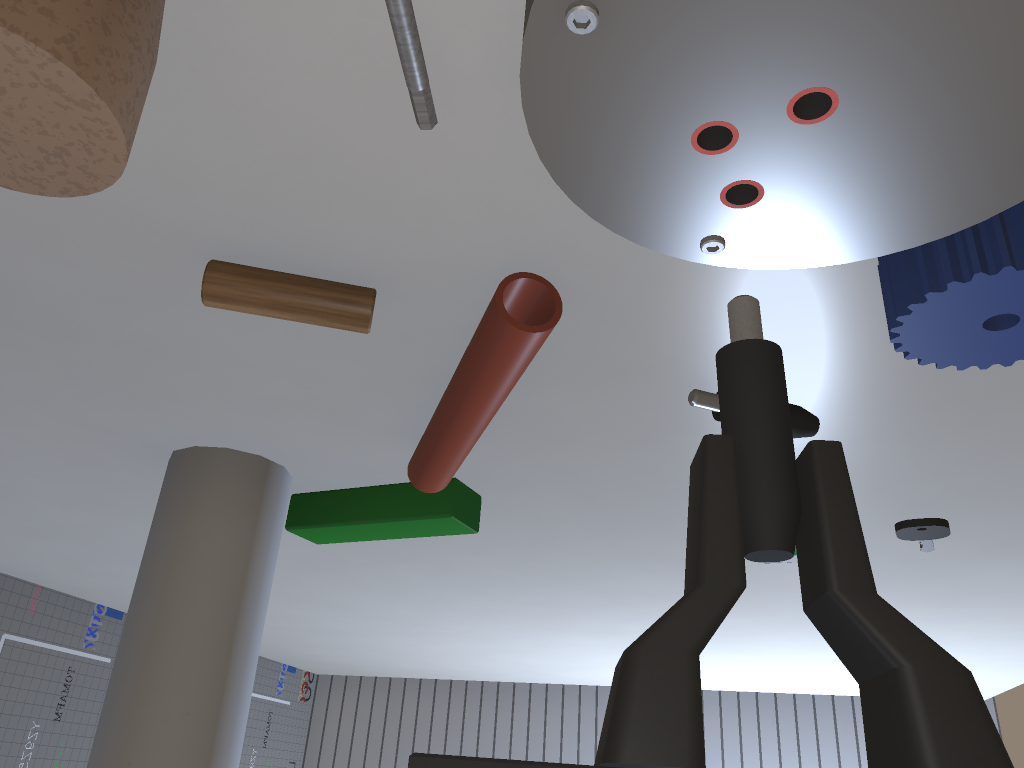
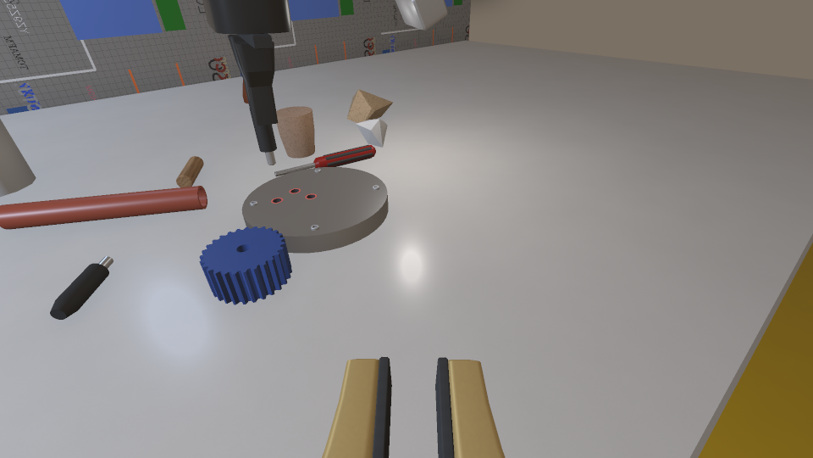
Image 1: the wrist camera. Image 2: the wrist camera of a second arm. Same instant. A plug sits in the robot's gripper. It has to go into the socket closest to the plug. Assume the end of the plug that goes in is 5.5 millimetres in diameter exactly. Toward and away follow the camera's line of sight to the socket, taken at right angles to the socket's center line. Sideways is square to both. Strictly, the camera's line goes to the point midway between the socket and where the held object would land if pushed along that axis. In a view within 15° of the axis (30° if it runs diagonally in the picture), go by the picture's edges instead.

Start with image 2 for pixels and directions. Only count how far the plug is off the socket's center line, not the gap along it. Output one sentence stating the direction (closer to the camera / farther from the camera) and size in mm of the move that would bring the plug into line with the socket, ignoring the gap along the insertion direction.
Move it 2.3 mm closer to the camera.
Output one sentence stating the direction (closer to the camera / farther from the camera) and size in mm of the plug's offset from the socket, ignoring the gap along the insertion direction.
The plug is 2.3 mm farther from the camera.
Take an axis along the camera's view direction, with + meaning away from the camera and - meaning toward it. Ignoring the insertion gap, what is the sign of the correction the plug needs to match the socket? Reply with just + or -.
-
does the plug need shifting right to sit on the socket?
no
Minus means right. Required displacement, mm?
2.4 mm
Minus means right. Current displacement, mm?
-2.4 mm
